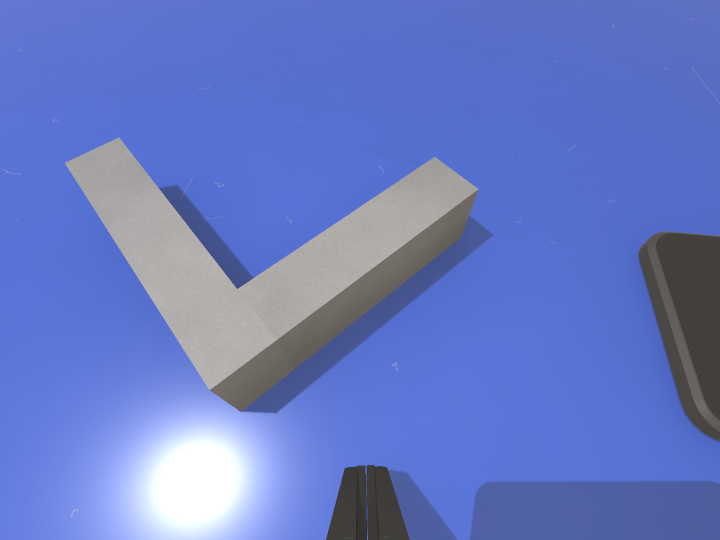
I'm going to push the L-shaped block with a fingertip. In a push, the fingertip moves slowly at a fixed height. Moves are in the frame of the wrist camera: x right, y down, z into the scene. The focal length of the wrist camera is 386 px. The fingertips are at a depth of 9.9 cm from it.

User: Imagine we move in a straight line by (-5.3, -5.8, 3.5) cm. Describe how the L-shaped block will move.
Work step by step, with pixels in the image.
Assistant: The push goes from (366, 476) to (211, 256).
In the image, it goes mostly up.
The center of mass is at (258, 260). Projected to the push's height, it's at (260, 265).
The push's line passes left of the center of mass.
Pushing up, left of the center of mass, turns it clockwise.
Answer: It slides, and turns clockwise by about 35° (seen from above).
